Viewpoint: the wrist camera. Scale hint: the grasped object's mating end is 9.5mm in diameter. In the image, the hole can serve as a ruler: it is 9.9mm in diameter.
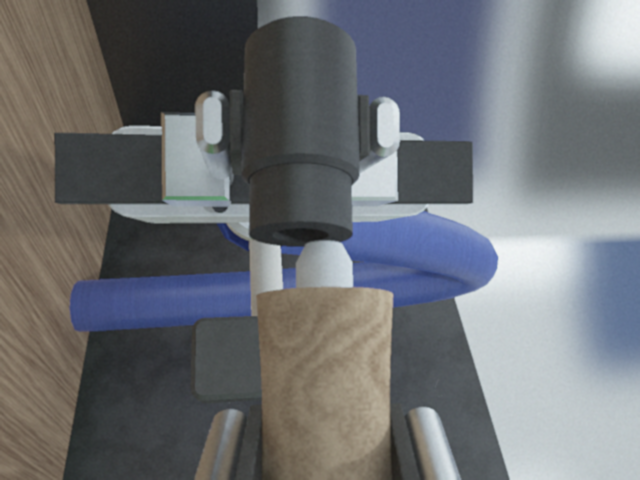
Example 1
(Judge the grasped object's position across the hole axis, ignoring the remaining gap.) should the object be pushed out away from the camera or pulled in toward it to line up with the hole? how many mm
pushed out away from the camera, 1 mm
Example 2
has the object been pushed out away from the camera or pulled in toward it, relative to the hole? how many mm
pulled in toward the camera, 1 mm
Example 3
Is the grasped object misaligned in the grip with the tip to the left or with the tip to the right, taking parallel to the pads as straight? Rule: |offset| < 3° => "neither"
neither
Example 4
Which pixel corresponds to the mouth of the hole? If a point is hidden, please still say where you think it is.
(301, 235)
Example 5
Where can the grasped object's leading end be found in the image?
(323, 245)
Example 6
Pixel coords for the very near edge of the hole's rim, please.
(300, 228)
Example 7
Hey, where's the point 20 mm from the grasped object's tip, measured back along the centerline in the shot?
(325, 365)
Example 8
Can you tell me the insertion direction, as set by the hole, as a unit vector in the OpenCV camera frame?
[-0.01, -0.97, 0.24]
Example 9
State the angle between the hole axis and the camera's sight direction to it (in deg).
76
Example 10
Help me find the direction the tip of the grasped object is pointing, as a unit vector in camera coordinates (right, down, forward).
[-0.01, -0.97, 0.23]
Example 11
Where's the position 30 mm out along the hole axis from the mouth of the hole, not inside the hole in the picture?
(301, 416)
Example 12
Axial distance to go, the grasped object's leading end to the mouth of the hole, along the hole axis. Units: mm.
2 mm
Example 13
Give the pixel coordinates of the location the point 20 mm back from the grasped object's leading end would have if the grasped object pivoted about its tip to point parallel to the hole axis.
(325, 365)
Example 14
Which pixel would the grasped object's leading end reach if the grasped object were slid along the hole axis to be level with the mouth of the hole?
(323, 233)
